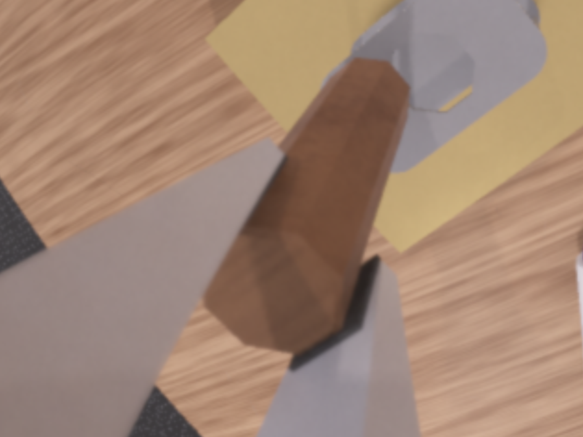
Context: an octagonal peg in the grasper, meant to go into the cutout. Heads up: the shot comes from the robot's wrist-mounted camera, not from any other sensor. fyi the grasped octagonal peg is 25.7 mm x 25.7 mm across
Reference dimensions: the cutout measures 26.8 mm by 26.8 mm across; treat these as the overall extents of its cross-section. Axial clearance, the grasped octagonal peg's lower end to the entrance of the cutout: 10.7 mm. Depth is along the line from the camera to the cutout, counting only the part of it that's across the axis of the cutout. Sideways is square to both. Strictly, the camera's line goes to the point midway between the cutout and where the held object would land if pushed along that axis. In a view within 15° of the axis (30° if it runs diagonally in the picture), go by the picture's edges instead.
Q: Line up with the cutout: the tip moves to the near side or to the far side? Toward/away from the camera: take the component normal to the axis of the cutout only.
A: near side
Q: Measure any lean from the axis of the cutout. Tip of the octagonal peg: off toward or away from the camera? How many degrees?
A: Away, 2°
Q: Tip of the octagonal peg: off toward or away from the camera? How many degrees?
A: Away, 2°
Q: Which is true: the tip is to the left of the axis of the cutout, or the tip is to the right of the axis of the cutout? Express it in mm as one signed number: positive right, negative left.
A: -15.1
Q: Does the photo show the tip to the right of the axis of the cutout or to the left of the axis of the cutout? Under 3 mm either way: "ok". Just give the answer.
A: left
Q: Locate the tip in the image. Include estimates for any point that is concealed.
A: x=369, y=97
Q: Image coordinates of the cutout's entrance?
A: x=432, y=73
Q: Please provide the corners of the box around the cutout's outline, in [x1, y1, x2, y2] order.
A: [391, 32, 474, 112]
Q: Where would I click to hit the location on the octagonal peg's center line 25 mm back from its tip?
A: x=355, y=124
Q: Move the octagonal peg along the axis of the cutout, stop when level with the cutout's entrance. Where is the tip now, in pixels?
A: x=375, y=86
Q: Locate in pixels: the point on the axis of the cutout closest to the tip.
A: x=428, y=83
